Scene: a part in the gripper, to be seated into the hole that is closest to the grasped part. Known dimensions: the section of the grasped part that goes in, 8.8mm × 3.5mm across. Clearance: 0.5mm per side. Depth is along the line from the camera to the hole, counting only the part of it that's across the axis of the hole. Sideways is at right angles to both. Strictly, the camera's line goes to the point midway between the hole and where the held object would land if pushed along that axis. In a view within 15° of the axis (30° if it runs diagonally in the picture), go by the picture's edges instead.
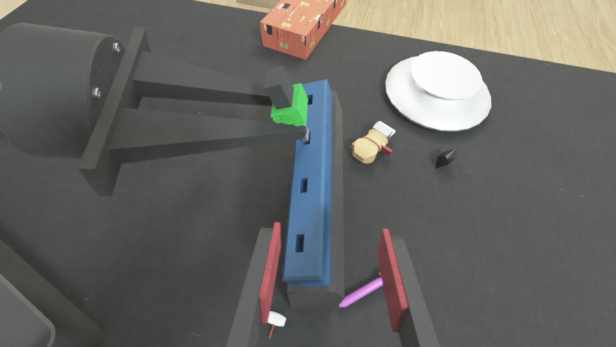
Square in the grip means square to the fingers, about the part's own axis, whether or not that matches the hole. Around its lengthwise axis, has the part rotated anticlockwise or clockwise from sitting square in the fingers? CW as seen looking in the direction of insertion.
clockwise
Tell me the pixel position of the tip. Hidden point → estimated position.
(306, 137)
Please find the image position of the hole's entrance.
(306, 138)
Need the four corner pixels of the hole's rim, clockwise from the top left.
(303, 133), (310, 131), (309, 143), (302, 144)
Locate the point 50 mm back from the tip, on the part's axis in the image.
(275, 80)
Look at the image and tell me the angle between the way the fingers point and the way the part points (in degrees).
58 degrees
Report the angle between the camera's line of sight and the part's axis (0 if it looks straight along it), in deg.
43 degrees
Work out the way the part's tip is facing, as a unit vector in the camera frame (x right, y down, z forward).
[0.32, 0.50, 0.80]
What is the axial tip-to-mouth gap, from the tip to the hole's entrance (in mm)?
0.8 mm
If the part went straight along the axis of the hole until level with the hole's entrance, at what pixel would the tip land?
(307, 138)
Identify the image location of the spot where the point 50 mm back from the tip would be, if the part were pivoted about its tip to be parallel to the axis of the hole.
(276, 80)
